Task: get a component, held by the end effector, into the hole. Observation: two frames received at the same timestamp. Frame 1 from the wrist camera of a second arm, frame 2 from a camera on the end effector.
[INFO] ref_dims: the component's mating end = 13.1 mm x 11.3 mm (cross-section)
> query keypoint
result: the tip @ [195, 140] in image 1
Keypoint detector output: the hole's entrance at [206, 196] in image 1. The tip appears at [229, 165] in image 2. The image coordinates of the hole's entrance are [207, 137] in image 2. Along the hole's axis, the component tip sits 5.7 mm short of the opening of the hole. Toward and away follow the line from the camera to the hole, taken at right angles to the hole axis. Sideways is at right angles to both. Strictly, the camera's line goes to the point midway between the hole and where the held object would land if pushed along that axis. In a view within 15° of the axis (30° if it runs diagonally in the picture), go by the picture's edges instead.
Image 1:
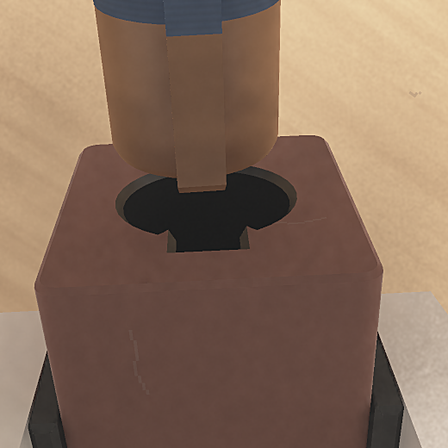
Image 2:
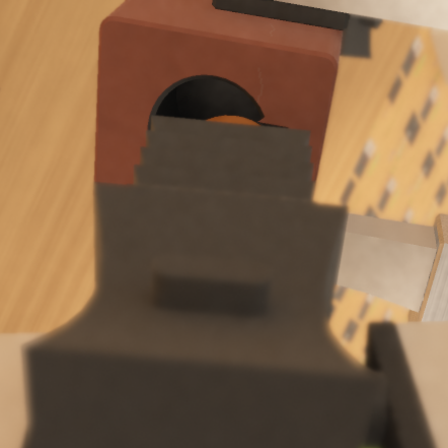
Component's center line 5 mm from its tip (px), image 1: [191, 68]
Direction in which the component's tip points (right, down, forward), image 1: [0.02, 0.78, 0.62]
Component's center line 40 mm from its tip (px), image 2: [205, 383]
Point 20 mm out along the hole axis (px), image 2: [174, 210]
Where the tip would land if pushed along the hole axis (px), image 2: [236, 147]
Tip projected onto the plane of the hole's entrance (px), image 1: [200, 216]
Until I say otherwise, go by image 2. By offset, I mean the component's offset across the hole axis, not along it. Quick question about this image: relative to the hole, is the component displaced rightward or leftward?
It's displaced rightward.
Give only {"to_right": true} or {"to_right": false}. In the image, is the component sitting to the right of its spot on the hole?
{"to_right": true}
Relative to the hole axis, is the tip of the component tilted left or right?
Left
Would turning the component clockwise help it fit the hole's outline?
Yes.
